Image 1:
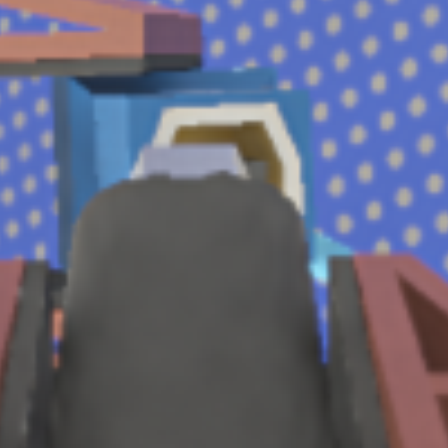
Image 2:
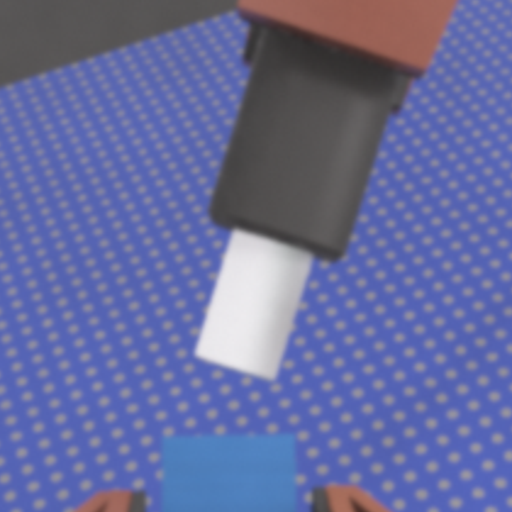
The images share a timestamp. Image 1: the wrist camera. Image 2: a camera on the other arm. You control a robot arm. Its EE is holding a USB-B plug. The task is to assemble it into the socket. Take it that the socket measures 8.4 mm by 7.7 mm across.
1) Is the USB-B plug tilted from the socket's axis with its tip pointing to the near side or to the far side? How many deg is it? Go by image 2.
12 degrees to the far side

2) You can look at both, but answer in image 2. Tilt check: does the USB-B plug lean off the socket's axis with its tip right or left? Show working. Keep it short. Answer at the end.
Tip at [234, 368]
20 mm back along its center line: [300, 156]
If it were straight, that would be at [232, 156]
The difference has a component of 67.3 px right
At about 10.95 px/mm, that's 67.3 / 10.95 = 6.1 mm
Its tail end leans asin(6.1 / 20) = 18° that way, so its tip points left
Answer: left

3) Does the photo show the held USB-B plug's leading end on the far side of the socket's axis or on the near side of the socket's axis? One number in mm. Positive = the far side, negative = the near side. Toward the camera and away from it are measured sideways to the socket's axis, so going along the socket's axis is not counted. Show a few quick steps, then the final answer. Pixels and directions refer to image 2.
Image 2: tip at [234, 368], socket at [228, 442]
Image 1: tip at [189, 199], socket at [223, 181]
Let g be the gap along the axis, d the offset away from image 2's camera, and s the offset to the right in image 2
s ≈ 0.6 mm
In image 2 it looks 6.7 mm out along the axis: 1.0 g - 0.1 d = 6.7
In image 1 it looks -1.8 mm out along the axis: 0.23 g + 0.94 d + 0.25 s = -1.8
Solving: g = 6.3 mm, d = -3.6 mm
Answer: -3.6

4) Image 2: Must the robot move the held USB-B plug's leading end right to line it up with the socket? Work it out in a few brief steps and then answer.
Tip at [234, 368], socket at [228, 442]
Gap along the axis ≈ 6.3 mm
Pushed straight in, it lands at [235, 438]
Its miss has a component of 7.0 px right
Scale that way ≈ 10.99 px/mm
Offset = 7.0 / 10.99 = 0.6 mm
Answer: no
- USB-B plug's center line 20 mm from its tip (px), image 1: [191, 337]
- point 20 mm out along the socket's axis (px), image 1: [301, 197]
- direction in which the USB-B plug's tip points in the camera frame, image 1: [-0.10, -0.32, 0.94]
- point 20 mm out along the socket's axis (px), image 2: [226, 233]
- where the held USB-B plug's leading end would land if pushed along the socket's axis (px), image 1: [169, 193]

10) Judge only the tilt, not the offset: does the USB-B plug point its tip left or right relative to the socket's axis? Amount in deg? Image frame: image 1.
11 degrees right

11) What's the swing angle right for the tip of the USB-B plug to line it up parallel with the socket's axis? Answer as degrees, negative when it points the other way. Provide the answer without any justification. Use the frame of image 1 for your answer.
-11

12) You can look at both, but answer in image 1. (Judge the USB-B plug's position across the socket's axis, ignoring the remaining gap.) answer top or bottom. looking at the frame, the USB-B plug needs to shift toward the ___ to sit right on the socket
top

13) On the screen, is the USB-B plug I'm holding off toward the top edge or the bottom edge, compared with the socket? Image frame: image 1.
bottom

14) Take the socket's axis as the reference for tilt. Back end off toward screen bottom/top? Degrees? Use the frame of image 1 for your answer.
Toward screen bottom, 18°

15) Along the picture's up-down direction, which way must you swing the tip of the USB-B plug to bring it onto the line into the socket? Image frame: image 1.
Downward
